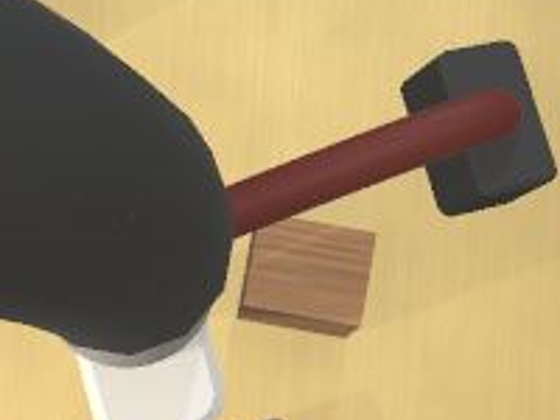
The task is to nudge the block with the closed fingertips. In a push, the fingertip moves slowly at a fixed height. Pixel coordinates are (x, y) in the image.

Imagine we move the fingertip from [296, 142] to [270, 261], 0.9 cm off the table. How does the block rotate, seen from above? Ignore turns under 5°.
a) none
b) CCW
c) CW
b
